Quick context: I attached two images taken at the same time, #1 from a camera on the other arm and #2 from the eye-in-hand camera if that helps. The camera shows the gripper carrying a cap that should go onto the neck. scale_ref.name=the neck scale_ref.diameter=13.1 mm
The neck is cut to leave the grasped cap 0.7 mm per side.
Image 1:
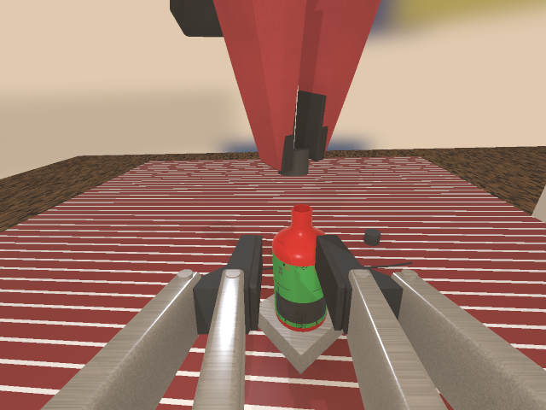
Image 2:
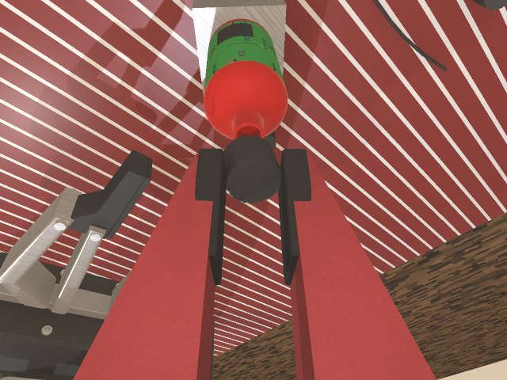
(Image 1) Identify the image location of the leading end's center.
[293, 173]
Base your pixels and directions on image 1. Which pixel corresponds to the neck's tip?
[301, 208]
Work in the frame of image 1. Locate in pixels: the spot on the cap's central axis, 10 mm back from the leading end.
[293, 156]
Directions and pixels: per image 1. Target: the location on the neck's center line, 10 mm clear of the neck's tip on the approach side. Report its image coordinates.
[302, 193]
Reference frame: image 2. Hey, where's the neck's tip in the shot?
[248, 136]
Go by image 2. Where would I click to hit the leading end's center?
[248, 157]
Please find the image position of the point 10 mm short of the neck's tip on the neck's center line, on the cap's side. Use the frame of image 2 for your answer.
[250, 151]
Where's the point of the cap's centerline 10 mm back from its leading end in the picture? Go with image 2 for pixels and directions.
[252, 174]
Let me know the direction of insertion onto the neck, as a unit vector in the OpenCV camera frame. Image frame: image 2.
[-0.06, -0.69, 0.72]
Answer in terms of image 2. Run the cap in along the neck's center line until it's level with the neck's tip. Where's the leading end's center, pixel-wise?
[245, 123]
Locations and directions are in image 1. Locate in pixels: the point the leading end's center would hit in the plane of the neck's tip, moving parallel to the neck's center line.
[293, 206]
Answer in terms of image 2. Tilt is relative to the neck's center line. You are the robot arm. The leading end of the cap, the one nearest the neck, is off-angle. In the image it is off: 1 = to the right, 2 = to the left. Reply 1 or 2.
2
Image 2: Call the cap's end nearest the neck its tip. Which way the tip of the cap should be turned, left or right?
It should be turned to the right.
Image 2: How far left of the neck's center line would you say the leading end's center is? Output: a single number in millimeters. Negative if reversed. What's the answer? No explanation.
1.0
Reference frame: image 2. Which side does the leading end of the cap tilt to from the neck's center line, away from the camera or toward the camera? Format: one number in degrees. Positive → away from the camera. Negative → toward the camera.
4
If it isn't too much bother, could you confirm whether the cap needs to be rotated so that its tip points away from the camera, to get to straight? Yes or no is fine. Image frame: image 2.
No
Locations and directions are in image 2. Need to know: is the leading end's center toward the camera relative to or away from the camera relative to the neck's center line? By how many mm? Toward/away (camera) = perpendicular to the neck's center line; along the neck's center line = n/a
toward, 6.4 mm
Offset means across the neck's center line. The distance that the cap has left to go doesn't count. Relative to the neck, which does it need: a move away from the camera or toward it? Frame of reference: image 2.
away
